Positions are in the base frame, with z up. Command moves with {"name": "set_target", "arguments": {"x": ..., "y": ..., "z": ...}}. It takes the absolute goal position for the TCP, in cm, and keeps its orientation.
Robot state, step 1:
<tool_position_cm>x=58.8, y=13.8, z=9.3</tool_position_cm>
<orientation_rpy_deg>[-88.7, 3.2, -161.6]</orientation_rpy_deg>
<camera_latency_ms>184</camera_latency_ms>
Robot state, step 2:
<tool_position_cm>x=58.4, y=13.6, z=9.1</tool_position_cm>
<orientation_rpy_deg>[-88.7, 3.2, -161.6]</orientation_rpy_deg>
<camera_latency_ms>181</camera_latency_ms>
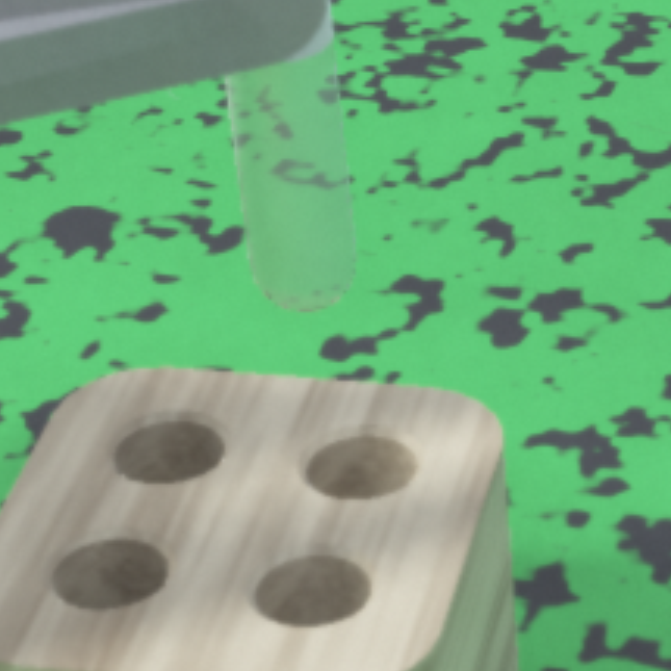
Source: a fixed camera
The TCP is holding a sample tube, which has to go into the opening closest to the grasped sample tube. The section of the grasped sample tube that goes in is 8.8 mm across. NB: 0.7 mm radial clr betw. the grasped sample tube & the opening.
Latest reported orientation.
[-88.7, 3.2, -161.6]

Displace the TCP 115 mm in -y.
{"name": "set_target", "arguments": {"x": 58.4, "y": 2.1, "z": 9.1}}

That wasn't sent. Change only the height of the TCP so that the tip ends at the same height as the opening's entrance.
{"name": "set_target", "arguments": {"x": 58.4, "y": 13.6, "z": 6.5}}
